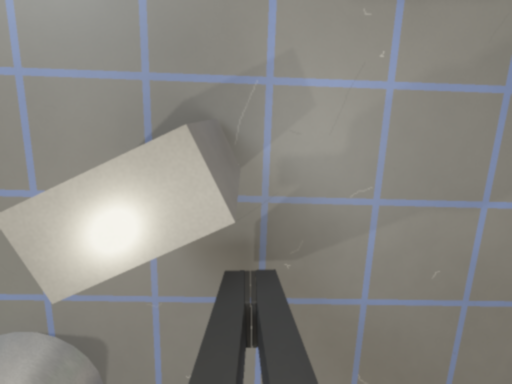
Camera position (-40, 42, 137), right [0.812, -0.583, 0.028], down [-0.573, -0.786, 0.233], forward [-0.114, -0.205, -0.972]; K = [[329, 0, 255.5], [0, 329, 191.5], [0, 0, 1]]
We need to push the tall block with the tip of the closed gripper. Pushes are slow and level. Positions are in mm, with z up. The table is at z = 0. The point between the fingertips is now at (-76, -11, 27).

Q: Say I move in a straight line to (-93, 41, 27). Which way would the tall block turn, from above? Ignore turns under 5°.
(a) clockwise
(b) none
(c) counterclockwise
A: a
